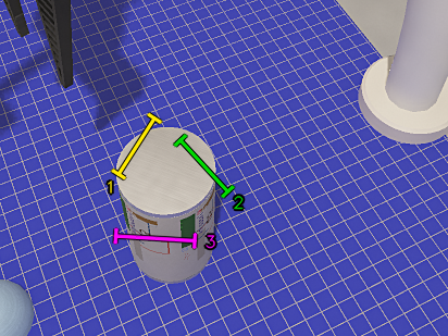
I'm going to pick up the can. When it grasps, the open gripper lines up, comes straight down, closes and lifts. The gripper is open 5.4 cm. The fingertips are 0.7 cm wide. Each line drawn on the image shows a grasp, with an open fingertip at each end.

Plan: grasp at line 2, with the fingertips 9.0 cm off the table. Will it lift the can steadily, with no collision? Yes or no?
No
